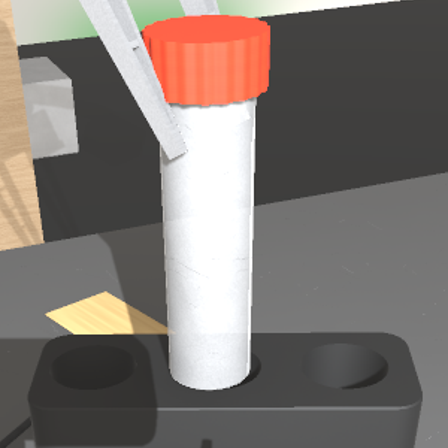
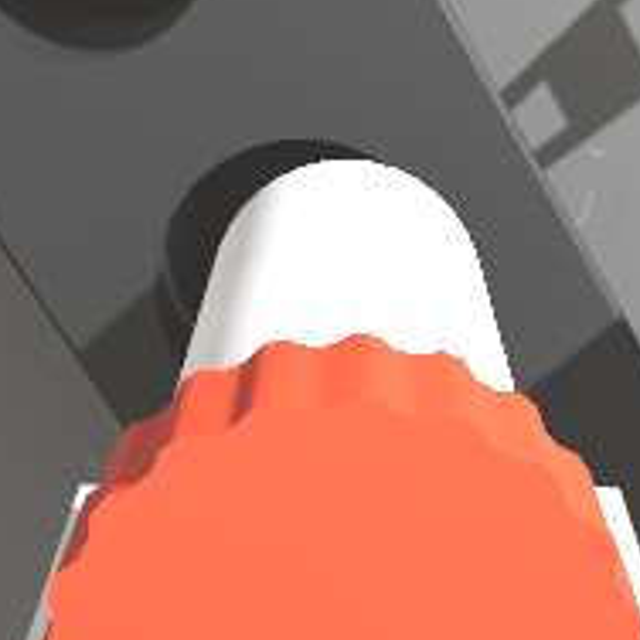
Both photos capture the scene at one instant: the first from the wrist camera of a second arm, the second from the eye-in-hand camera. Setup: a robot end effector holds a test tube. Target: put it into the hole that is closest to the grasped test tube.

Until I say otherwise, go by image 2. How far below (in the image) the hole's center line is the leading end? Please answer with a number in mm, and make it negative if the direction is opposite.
0.5

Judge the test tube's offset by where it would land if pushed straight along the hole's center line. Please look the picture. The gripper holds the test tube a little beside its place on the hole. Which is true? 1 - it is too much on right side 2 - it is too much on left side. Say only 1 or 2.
1

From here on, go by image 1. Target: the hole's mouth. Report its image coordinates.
(217, 366)

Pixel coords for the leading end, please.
(209, 371)

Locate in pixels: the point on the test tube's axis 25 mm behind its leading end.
(209, 304)

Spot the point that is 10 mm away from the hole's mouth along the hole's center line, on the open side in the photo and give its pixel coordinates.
(217, 340)

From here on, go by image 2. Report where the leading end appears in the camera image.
(347, 294)

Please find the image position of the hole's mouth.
(304, 289)

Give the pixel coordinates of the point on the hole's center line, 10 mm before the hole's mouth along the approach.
(302, 311)

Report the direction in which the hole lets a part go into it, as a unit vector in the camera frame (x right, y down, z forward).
[-0.05, -0.35, 0.93]

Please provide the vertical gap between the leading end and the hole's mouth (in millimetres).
0.2 mm

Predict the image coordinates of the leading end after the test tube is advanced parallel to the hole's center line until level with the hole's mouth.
(347, 293)

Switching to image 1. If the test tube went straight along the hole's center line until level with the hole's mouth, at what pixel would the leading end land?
(209, 371)
